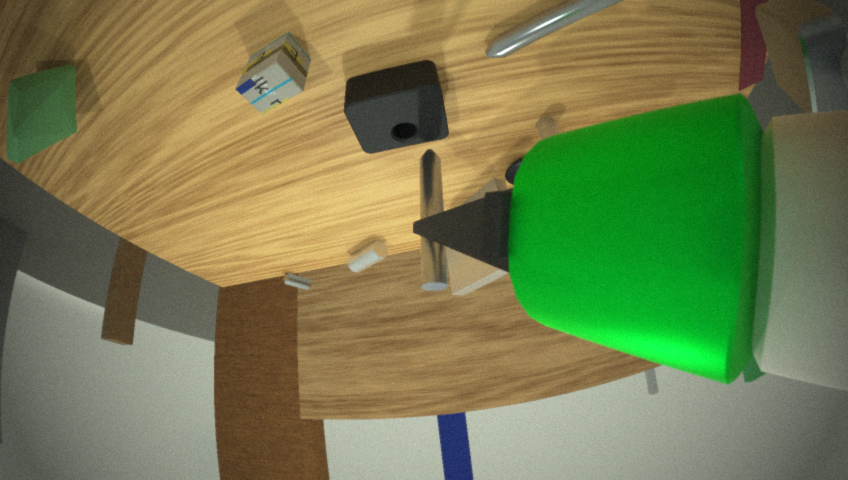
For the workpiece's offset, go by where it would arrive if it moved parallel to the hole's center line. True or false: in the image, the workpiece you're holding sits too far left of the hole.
False
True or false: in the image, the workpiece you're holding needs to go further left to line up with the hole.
True
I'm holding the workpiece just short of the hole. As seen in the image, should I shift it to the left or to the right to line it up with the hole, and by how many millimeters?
To the left, 15 mm
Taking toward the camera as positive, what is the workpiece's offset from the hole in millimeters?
-15 mm
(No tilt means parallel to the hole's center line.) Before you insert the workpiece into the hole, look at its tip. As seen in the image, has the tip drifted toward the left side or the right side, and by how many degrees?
The right side, 5 degrees
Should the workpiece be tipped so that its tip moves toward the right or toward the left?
Its tip should move toward the left.
